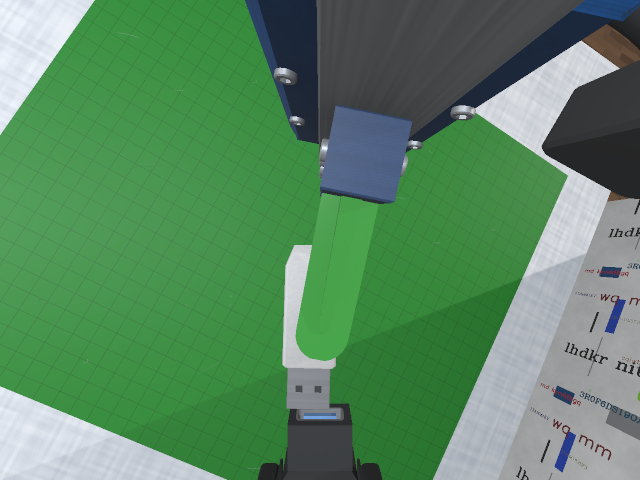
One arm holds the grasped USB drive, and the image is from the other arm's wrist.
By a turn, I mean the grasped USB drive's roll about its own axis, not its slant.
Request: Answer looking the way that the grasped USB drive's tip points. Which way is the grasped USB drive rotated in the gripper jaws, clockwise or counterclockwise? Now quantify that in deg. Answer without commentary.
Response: 0 deg
